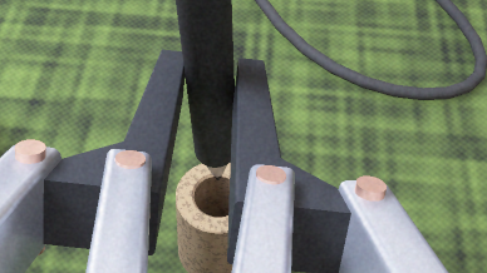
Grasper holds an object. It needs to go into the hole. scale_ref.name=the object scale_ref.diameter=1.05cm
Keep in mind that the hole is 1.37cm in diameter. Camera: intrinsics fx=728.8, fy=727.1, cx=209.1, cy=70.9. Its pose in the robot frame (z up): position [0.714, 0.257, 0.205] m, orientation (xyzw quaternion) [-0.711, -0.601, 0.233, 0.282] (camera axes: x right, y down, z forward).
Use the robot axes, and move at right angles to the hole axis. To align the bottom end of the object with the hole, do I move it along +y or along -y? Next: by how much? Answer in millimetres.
+y, 1 mm
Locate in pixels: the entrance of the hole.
(218, 195)
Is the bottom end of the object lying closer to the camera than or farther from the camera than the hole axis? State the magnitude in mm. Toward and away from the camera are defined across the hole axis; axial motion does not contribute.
Closer, 4 mm
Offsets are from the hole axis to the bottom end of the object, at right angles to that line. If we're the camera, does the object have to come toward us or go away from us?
away from us
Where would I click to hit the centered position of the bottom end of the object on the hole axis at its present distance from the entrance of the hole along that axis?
(219, 166)
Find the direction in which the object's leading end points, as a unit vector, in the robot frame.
[-0.11, 0.07, -0.99]
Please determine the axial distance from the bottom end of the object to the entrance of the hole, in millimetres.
14 mm
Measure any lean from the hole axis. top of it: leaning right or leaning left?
left
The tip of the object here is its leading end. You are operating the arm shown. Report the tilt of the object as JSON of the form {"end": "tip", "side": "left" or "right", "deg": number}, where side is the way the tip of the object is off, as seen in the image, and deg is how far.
{"end": "tip", "side": "right", "deg": 3}
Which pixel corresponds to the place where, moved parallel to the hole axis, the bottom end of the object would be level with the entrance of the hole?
(217, 207)
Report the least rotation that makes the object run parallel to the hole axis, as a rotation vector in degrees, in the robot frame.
[-4, -6, 0]
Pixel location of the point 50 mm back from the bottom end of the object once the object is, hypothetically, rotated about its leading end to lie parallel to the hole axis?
(221, 45)
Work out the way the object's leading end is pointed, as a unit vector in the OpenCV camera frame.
[0.05, 0.59, 0.81]
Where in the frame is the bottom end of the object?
(218, 178)
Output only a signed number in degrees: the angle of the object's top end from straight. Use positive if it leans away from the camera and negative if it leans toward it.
-7
